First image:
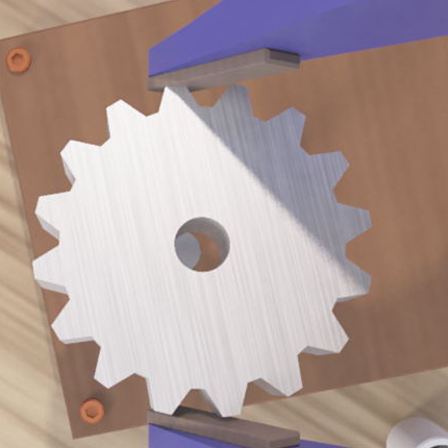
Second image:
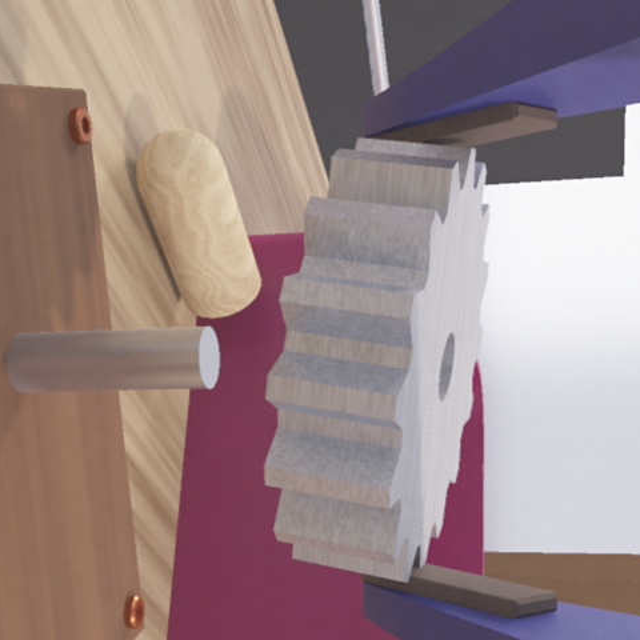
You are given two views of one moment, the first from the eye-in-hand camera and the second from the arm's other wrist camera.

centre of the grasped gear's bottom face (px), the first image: (194, 256)
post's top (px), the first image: (178, 251)
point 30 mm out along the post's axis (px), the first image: (182, 257)
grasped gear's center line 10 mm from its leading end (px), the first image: (200, 247)
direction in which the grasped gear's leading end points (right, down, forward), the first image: [0.01, 0.15, 0.99]
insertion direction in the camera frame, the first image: [0.07, -0.03, 1.00]
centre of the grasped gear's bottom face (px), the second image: (338, 350)
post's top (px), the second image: (209, 357)
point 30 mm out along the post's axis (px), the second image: (451, 350)
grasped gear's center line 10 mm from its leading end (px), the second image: (420, 363)
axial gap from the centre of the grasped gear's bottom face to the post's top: 17 mm
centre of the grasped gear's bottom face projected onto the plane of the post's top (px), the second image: (203, 354)
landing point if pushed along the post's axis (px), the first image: (190, 253)

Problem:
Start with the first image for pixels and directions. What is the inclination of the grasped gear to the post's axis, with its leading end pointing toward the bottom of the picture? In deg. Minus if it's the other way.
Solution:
+10.0

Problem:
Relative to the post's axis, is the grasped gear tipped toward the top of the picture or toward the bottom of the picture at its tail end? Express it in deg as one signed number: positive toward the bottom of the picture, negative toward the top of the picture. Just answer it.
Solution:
-10.0

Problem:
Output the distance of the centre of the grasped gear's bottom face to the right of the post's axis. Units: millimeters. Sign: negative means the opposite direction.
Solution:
+2

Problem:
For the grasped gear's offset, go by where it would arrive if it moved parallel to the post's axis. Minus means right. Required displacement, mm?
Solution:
2 mm

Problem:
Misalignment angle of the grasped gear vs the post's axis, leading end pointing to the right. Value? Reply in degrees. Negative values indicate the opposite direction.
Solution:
-3.0

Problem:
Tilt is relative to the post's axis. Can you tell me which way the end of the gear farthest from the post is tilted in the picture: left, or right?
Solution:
Right

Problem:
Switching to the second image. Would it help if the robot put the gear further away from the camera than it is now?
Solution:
Yes

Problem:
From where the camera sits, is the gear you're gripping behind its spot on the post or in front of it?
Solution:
In front
